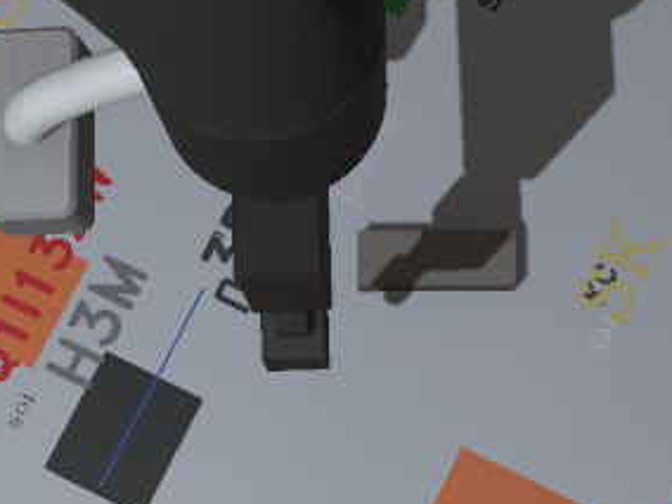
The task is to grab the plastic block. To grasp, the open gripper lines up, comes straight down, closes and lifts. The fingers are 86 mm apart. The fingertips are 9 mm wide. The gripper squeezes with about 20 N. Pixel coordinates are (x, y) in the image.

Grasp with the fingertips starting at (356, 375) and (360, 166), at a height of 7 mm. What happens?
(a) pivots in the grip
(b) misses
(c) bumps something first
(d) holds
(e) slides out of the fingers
d
